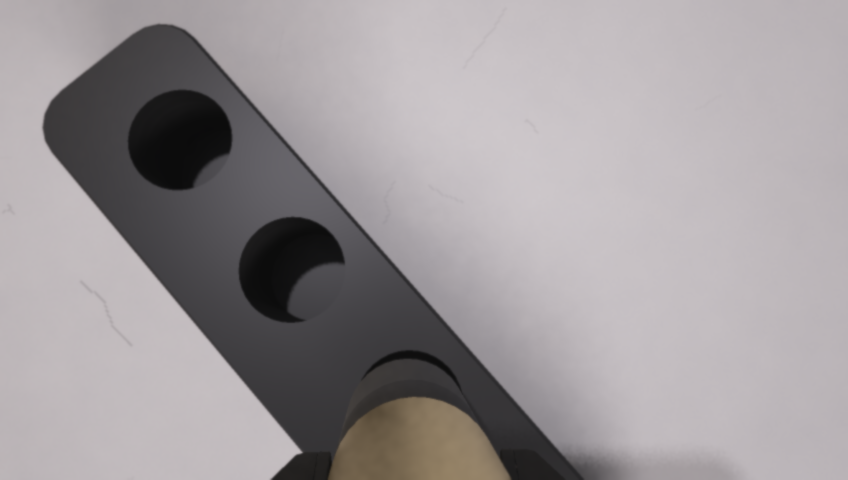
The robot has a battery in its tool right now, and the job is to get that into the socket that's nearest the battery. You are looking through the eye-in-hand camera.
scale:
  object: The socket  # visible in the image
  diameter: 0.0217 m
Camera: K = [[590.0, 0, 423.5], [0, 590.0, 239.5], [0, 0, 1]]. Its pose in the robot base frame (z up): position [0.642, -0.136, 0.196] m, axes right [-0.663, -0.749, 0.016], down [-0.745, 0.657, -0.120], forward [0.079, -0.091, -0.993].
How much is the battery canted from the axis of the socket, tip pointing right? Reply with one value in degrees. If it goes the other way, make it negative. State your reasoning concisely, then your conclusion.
Tip at (407, 418)
20 mm back along its center line: (411, 455)
If it were straight, that would be at (405, 444)
The difference has a component of 6.4 px right
At about 7.07 px/mm, that's 6.4 / 7.07 = 0.9 mm
Its tail end leans asin(0.9 / 20) = 3° that way, so its tip points left
=> -3
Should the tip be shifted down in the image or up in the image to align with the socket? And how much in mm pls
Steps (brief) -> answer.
Tip at (407, 418), socket at (409, 405)
Gap along the axis ≈ 13.9 mm
Pushed straight in, it lands at (408, 406)
Its miss has a component of 0.9 px down in the image
Scale that way ≈ 5.17 px/mm
Offset = 0.9 / 5.17 = 0.2 mm
=> Up, 0.2 mm
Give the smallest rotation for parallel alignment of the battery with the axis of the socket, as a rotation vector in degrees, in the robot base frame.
[1, 5, 0]
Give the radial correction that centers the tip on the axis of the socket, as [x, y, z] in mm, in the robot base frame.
[-0.1, -0.3, 0.0]
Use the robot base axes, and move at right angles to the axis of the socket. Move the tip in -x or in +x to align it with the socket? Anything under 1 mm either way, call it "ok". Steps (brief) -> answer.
Move right ≈ 0.3 mm, along [-0.66, -0.75, 0.00]
Move down in the image ≈ -0.2 mm, along [-0.75, 0.66, 0.00]
x: 0.3 × -0.66 + -0.2 × -0.75 = 0.0 mm
=> ok
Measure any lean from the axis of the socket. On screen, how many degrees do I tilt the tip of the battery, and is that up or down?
4°, down
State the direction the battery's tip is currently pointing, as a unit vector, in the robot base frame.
[0.09, -0.02, -1.00]
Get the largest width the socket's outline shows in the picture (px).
112 px
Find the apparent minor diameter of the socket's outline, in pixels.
108 px
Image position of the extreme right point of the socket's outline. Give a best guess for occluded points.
(463, 405)
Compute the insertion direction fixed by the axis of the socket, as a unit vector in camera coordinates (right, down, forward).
[-0.02, 0.12, 0.99]
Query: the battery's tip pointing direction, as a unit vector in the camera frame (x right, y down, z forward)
[-0.06, 0.04, 1.00]
